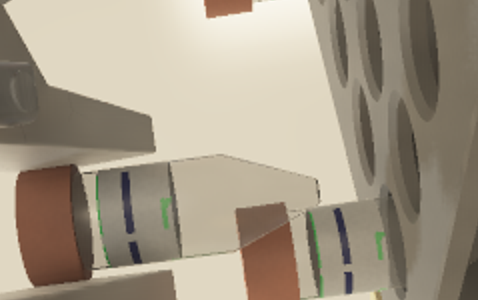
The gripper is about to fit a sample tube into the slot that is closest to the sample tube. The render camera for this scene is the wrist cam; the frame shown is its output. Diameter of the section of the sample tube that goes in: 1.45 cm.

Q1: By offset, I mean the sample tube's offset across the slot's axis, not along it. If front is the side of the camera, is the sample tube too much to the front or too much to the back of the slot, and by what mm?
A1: Too much to the back, 2.9 mm.

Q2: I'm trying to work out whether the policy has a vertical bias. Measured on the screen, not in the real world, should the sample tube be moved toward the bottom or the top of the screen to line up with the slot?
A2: Top
